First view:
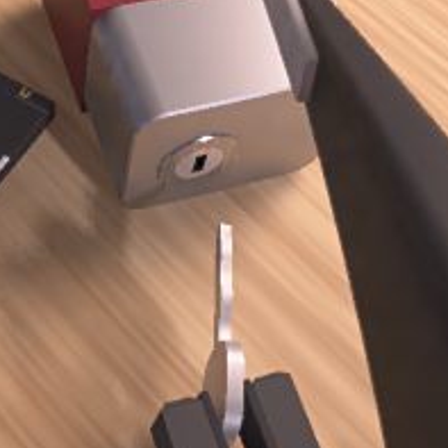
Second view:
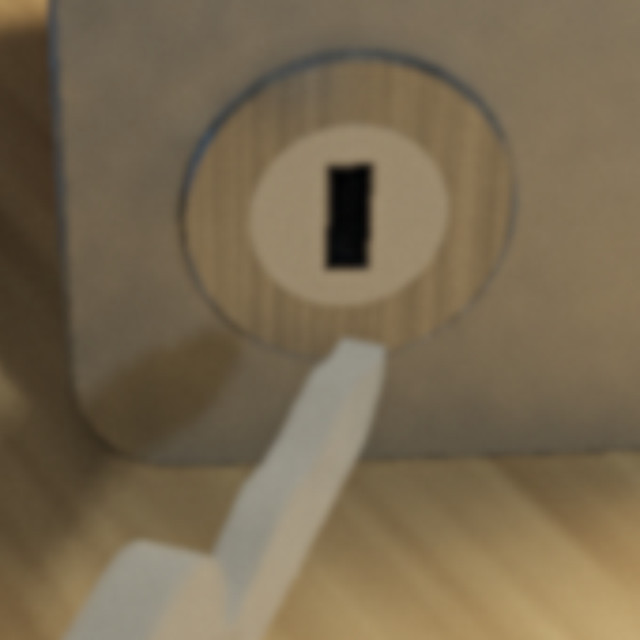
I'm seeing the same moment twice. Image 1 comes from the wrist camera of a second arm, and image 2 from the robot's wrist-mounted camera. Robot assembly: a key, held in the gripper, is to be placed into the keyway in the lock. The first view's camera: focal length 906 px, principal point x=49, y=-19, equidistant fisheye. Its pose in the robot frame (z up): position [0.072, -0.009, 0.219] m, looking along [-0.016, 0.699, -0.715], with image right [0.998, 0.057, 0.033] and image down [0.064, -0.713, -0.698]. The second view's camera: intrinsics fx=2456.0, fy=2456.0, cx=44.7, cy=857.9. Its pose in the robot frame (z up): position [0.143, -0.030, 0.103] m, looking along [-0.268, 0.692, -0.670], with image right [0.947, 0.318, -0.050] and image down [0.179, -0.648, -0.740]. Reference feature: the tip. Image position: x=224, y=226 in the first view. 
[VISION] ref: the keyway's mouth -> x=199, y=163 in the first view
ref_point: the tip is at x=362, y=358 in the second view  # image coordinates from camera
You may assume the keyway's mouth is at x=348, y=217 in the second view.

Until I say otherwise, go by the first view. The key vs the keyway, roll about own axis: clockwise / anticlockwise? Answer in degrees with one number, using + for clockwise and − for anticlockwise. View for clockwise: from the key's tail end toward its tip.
3
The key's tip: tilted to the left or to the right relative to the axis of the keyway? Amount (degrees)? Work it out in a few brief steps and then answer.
Tip at x=224, y=226
50 mm back along its center line: x=220, y=418
If it were straight, that would be at x=298, y=406
The difference has a component of 75.6 px to the left
At about 4.46 px/mm, that's 75.6 / 4.46 = 17.0 mm
Its tail end leans asin(17.0 / 50) = 20° that way, so its tip points to the right
Answer: right, 20 degrees
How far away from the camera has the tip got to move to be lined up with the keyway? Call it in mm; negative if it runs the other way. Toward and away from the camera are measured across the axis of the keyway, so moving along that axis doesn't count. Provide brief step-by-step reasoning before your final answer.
The first view: tip at x=224, y=226, keyway at x=199, y=163
The second view: tip at x=362, y=358, keyway at x=348, y=217
Let g be the gap along the axis, d the offset away from the first view's camera, and s the offset to the right in the first view
s ≈ -0.4 mm
In the first view it looks 17.2 mm out along the axis: 0.88 g + 0.47 d = 17.2
In the second view it looks 8.6 mm out along the axis: 0.47 g + 0.87 d - 0.16 s = 8.6
Solving: g = 20.1 mm, d = -1.1 mm
Answer: 1.1
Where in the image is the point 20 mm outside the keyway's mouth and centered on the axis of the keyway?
x=226, y=227
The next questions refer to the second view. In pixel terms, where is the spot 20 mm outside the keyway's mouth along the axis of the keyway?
x=374, y=370
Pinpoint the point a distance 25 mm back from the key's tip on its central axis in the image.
x=236, y=591
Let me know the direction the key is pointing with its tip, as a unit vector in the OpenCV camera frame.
[0.37, -0.65, 0.66]
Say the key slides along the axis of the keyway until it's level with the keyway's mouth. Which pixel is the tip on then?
x=337, y=205
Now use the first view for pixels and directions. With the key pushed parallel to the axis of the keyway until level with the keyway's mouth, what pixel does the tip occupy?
x=197, y=162
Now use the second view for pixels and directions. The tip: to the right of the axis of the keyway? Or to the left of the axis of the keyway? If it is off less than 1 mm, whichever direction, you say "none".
none
